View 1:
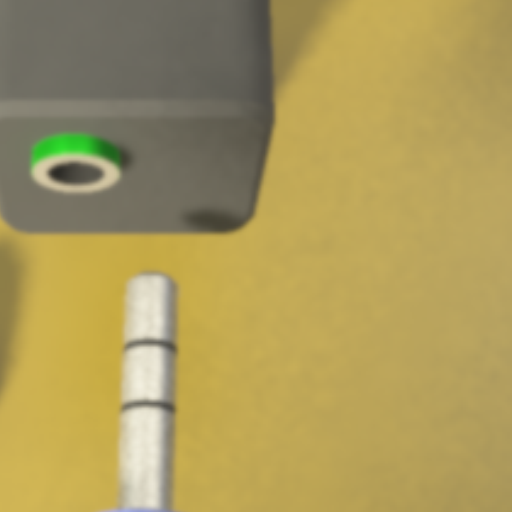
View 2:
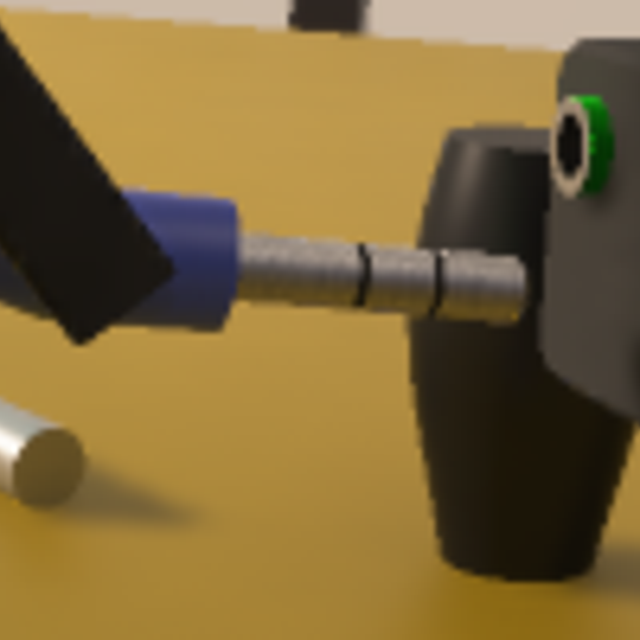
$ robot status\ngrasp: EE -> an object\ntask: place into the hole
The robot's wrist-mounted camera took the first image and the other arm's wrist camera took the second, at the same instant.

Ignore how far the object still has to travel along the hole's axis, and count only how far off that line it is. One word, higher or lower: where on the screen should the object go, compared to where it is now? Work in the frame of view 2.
higher

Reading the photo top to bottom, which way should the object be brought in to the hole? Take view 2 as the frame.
Toward the top

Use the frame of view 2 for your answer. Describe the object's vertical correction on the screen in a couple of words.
Move it up

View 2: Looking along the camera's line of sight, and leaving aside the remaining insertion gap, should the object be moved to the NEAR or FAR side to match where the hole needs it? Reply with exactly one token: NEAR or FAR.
FAR

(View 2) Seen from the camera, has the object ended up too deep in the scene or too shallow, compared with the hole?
Too shallow

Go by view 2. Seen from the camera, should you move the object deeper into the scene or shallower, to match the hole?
Deeper

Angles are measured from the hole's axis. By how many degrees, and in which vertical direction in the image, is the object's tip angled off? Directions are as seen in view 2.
5° down

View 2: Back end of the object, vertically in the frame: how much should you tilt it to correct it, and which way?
5°, down
